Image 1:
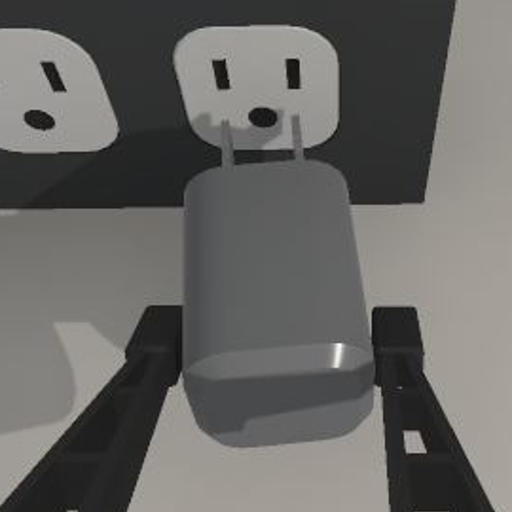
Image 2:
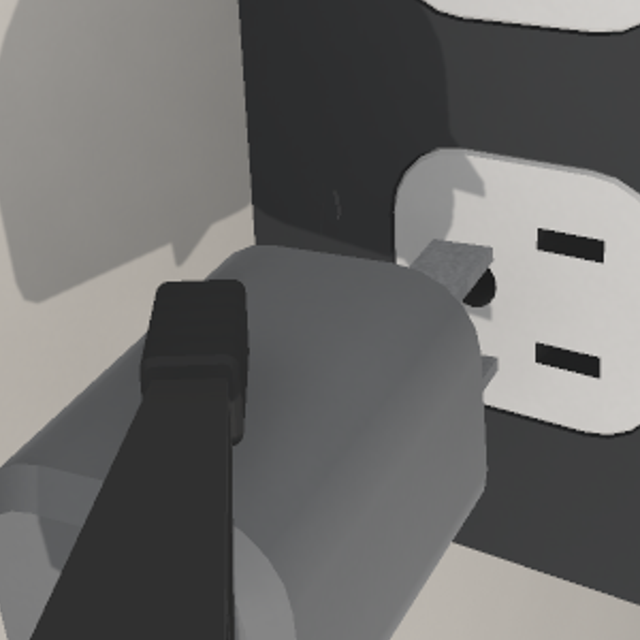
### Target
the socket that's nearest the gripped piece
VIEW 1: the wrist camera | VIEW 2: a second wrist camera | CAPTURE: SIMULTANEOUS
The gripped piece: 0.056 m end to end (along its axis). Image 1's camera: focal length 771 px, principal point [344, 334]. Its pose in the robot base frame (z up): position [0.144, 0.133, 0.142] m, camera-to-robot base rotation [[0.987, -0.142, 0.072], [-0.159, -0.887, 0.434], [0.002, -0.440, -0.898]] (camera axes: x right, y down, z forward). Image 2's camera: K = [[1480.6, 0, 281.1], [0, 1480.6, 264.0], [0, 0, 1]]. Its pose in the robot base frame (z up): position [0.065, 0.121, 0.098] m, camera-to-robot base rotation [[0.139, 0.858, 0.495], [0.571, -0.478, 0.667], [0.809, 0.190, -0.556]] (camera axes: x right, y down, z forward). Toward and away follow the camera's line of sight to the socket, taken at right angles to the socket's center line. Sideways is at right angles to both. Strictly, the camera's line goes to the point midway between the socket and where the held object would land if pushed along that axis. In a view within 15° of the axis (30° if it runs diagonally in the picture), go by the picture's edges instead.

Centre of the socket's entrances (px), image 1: [260, 95]
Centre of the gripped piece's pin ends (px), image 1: [264, 150]
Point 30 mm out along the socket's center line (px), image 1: [254, 233]
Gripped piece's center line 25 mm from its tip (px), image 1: [271, 251]
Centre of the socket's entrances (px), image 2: [522, 293]
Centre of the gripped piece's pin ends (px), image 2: [420, 296]
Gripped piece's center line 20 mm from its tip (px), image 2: [335, 398]
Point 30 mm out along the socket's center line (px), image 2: [362, 419]
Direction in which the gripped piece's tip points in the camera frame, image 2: [0.47, -0.46, 0.76]
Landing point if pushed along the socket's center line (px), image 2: [447, 277]
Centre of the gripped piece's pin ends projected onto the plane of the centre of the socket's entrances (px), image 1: [264, 128]

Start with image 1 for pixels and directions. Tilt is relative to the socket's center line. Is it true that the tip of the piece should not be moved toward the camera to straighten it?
No

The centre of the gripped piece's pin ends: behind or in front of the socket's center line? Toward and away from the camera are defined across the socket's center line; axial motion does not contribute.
Behind

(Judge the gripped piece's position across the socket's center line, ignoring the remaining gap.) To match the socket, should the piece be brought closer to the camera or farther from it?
Closer

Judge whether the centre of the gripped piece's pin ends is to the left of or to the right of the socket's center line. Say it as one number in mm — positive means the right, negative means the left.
1.1

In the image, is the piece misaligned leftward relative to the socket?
No

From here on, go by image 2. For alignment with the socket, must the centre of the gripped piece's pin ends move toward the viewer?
Yes
